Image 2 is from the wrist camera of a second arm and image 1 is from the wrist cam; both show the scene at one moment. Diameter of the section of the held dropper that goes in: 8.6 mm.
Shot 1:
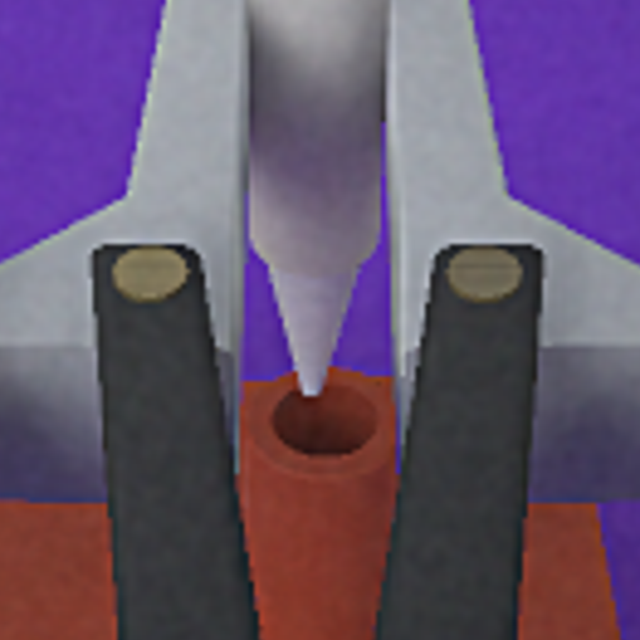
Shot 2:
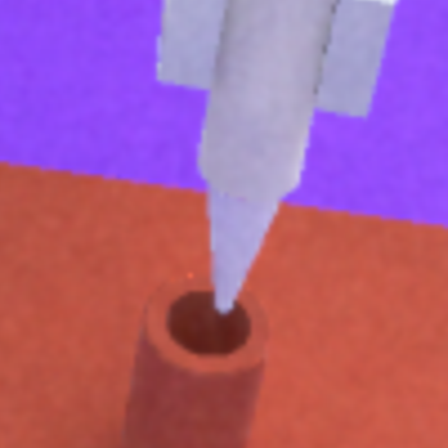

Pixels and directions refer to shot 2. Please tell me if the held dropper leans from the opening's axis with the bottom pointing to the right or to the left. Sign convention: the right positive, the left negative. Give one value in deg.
1
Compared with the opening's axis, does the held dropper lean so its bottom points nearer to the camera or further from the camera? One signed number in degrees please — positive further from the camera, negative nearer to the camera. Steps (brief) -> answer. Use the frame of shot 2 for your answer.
Bottom at (223, 305)
30 mm back along its center line: (263, 89)
If it were straight, that would be at (264, 107)
The difference has a component of 18.4 px further from the camera
At about 6.99 px/mm, that's 18.4 / 6.99 = 2.6 mm
Its top leans asin(2.6 / 30) = 5° that way, so its bottom points nearer to the camera
Final answer: -5
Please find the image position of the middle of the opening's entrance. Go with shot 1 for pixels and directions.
(325, 419)
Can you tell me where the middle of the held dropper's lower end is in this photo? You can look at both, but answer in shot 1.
(311, 388)
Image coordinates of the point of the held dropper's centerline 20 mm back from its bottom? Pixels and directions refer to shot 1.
(314, 227)
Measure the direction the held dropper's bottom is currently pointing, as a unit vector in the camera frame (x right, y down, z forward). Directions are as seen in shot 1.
[-0.01, 0.83, 0.56]
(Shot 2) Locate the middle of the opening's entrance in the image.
(208, 323)
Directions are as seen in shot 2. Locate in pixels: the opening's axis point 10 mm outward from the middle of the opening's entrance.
(221, 261)
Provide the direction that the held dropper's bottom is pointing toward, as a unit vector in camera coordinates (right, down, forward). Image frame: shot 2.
[-0.14, 0.78, 0.61]
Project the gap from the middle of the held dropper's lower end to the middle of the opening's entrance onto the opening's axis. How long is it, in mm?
3.5 mm
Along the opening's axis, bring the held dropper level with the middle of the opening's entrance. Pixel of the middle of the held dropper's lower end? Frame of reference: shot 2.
(218, 327)
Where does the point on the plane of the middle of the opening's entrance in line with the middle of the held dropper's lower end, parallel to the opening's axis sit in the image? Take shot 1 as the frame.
(311, 417)
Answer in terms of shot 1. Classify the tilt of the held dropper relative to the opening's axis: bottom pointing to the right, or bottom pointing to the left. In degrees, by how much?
1° left
